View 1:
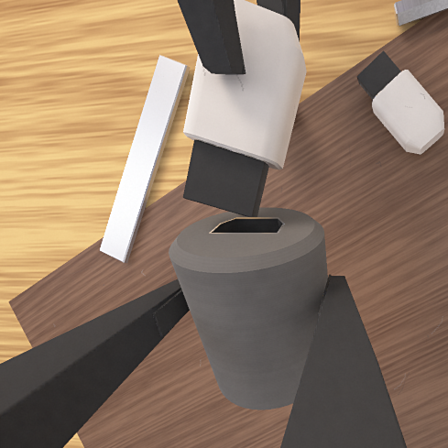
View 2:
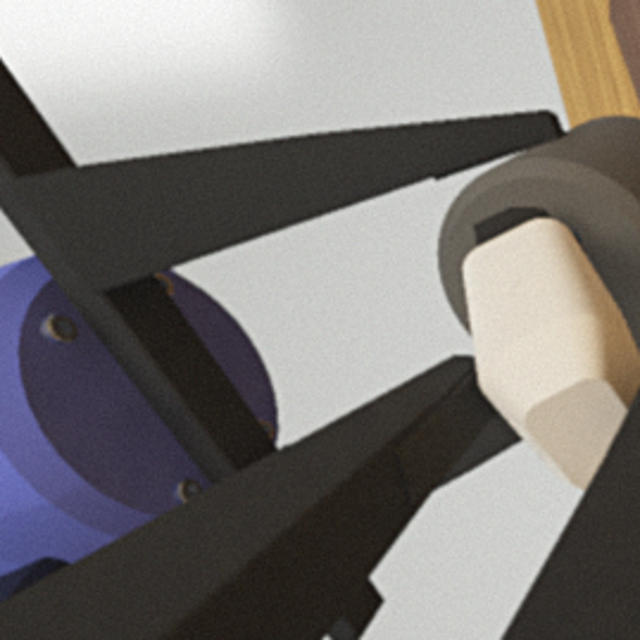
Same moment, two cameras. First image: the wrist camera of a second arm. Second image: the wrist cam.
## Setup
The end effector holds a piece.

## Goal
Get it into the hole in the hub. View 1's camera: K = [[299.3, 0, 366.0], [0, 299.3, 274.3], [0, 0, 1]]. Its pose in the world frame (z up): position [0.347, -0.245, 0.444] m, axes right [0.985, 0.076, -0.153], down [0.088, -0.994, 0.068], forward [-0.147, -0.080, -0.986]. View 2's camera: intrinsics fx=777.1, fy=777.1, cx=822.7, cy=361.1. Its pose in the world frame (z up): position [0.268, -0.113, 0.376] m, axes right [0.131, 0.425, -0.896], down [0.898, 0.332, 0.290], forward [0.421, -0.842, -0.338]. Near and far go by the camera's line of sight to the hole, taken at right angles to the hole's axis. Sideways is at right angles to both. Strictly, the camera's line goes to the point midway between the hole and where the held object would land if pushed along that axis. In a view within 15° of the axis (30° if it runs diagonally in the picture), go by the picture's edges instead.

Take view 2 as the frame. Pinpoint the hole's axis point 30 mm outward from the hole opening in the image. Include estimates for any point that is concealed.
(485, 356)
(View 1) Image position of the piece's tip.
(224, 208)
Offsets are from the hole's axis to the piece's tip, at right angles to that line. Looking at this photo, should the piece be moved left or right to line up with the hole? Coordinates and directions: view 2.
It should be moved right.
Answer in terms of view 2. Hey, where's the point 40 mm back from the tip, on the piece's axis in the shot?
(581, 404)
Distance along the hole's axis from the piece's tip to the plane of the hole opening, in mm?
4.7 mm
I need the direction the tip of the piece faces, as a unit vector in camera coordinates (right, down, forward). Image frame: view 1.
[-0.29, 0.95, 0.15]
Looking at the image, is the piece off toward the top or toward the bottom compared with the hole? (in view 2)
It's off toward the top of the image.
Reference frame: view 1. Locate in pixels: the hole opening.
(250, 225)
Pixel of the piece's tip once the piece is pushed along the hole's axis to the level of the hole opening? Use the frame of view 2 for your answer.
(545, 244)
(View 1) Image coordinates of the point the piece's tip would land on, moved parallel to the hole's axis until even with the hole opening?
(228, 225)
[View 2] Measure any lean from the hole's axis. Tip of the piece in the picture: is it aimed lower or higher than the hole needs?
higher
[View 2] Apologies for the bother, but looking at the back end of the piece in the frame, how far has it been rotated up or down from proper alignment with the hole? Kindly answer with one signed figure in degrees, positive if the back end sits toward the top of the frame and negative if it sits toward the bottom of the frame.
-10°
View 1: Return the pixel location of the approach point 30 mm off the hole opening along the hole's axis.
(223, 96)
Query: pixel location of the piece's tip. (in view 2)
(534, 253)
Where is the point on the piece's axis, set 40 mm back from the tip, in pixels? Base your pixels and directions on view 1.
(260, 47)
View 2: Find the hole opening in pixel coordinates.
(562, 278)
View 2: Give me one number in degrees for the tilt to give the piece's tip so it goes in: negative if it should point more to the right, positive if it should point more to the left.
-25°
